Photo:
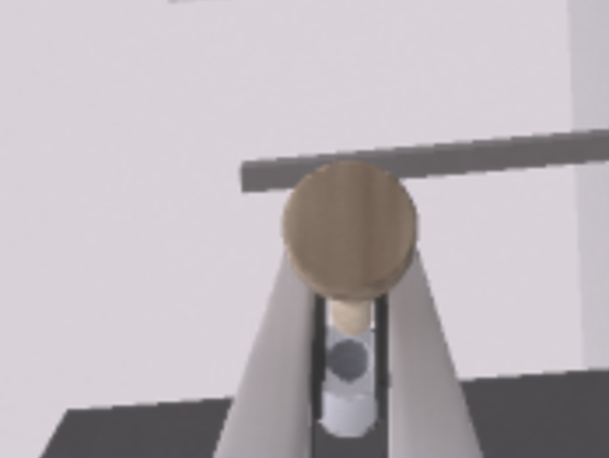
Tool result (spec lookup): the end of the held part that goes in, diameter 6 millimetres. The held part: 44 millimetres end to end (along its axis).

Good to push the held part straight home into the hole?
Not yet. Tilt the held part's tail end 7.5 degrees away from the camera, pivoting on its tip. Then slide it straight in.

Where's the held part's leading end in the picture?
(352, 315)

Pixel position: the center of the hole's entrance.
(348, 358)

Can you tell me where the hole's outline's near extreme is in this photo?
(348, 379)

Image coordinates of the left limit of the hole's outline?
(327, 358)

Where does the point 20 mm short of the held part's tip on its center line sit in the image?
(351, 280)

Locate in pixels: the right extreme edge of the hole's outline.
(370, 359)

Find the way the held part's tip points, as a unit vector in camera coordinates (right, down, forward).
[0.02, 0.39, 0.92]

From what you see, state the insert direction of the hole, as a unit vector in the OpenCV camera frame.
[0.00, 0.50, 0.86]

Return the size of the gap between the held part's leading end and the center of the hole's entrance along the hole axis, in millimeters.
19.4

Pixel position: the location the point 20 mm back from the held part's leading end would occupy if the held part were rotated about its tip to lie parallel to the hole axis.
(353, 260)

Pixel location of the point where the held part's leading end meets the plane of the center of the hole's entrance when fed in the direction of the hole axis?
(351, 357)
